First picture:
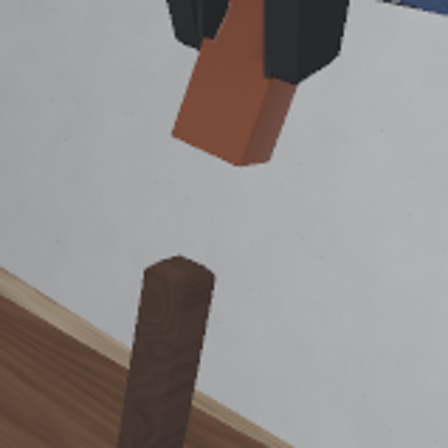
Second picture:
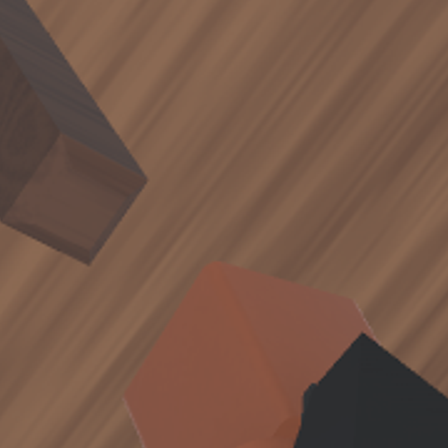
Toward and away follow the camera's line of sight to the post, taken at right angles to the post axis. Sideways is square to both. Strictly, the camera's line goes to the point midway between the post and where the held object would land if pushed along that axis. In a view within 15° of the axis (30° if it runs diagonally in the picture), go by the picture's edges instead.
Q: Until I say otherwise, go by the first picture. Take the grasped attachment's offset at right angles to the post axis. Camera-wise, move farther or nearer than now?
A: Nearer
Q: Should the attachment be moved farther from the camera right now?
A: No
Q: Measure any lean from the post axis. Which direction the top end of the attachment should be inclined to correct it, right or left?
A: It should be inclined to the left.
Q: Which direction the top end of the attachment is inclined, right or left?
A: It is inclined to the right.
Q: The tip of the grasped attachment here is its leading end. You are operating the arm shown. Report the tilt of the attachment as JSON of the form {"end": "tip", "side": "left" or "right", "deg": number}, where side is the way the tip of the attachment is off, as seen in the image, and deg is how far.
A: {"end": "tip", "side": "left", "deg": 9}
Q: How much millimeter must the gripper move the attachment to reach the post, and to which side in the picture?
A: 3.6 mm to the left
